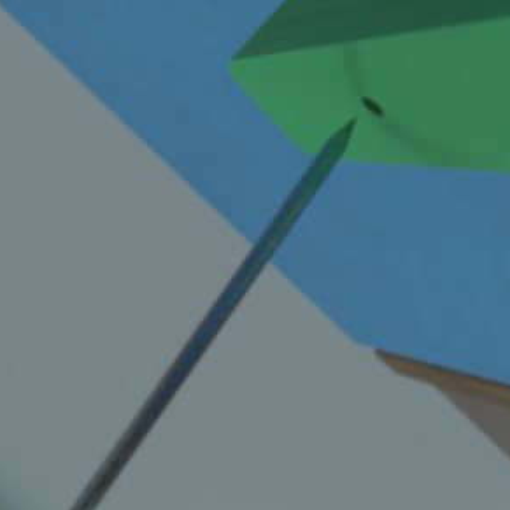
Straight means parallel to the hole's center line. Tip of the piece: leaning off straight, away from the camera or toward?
Away
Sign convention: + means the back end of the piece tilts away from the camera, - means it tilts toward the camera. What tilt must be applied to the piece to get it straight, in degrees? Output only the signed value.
+3
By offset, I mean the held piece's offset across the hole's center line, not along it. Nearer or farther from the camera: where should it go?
nearer
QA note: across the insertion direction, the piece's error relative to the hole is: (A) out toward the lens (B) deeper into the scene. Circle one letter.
B
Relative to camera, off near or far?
Far
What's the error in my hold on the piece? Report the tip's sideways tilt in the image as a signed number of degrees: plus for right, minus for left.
-8°
